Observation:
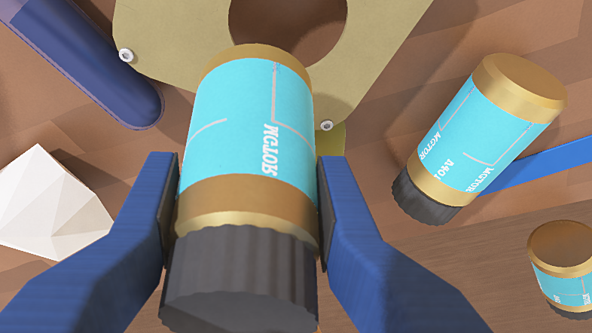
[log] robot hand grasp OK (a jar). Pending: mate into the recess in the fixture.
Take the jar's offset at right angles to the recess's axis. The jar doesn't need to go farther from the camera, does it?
No, it doesn't.
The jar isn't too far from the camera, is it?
Yes, it is.
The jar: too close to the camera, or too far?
Too far
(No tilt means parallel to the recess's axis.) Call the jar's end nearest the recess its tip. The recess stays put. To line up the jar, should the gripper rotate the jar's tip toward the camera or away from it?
Rotate the tip 5° away from the camera.
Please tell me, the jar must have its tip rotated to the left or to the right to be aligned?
To the left.
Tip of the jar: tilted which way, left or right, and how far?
3° to the right
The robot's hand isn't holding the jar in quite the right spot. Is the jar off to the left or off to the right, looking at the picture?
It's off to the left.
